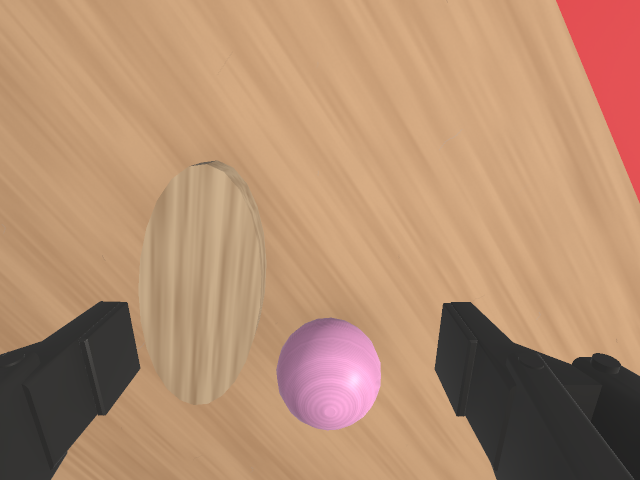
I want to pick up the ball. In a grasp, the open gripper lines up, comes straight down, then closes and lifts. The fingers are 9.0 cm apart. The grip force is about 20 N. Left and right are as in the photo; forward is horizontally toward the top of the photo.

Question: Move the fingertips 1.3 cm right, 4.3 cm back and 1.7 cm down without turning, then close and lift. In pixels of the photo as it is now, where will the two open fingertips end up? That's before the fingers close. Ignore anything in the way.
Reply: (211, 406) and (446, 406)

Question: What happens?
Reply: It slips out of the fingers as they lift.
